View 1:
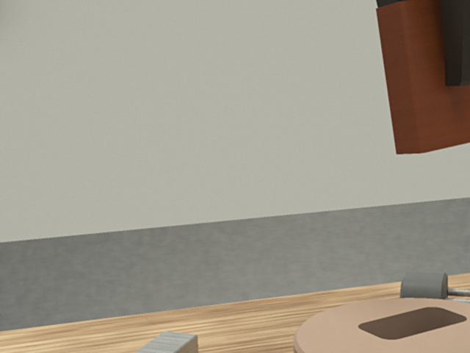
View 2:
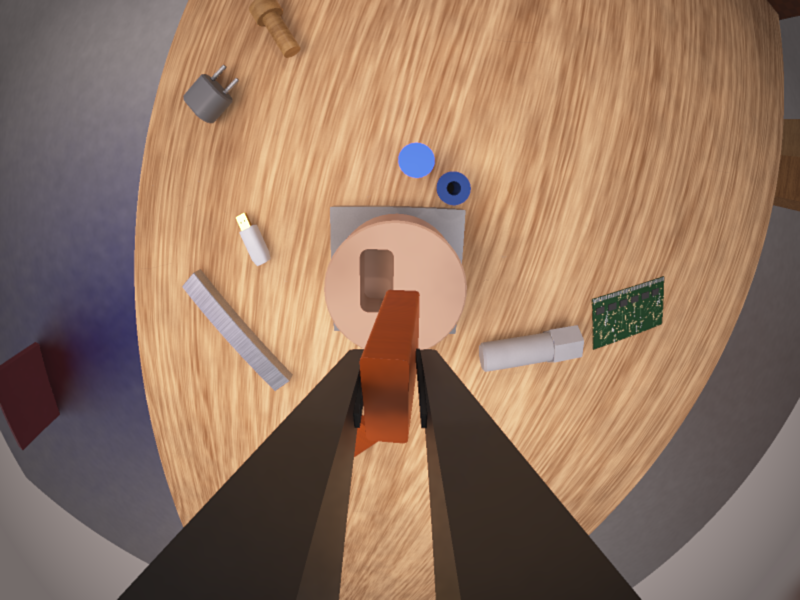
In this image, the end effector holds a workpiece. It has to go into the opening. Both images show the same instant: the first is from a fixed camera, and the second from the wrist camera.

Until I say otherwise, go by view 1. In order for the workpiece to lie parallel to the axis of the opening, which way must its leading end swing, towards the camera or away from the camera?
away

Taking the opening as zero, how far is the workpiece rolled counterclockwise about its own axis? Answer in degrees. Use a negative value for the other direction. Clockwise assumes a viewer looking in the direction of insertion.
2

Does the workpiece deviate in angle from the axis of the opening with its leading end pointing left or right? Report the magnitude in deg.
right, 7°

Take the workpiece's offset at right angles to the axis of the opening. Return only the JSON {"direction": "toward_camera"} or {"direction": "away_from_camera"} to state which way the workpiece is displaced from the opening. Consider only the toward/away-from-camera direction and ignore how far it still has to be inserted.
{"direction": "toward_camera"}

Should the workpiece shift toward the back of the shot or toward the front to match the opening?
Toward the back
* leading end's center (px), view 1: (444, 145)
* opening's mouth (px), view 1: (412, 322)
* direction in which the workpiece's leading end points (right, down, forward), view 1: [0.16, 0.98, 0.10]
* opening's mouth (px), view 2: (376, 281)
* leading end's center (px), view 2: (402, 327)
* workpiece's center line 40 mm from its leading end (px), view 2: (389, 388)
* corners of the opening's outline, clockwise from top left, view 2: (359, 248), (394, 249), (392, 313), (360, 312)
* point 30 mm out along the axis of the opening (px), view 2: (372, 298)
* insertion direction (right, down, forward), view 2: [0.00, -0.34, 0.94]
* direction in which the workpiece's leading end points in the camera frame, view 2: [0.11, -0.40, 0.91]
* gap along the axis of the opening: 65 mm
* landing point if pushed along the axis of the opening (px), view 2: (401, 281)
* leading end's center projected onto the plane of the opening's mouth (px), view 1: (444, 333)

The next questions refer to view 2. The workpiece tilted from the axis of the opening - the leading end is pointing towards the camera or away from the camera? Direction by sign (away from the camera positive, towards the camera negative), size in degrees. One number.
-5

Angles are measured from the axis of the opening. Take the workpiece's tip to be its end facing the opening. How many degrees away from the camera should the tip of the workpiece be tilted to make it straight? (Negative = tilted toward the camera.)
5°
